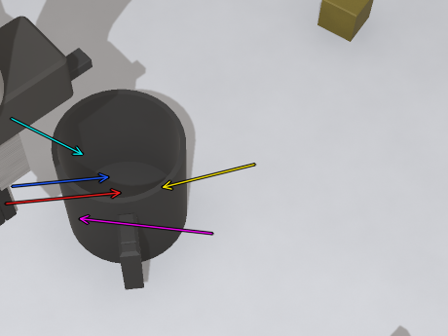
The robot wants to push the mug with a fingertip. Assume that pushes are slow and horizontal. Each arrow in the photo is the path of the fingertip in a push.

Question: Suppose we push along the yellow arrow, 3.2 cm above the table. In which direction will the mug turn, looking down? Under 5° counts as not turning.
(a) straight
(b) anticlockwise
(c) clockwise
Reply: a
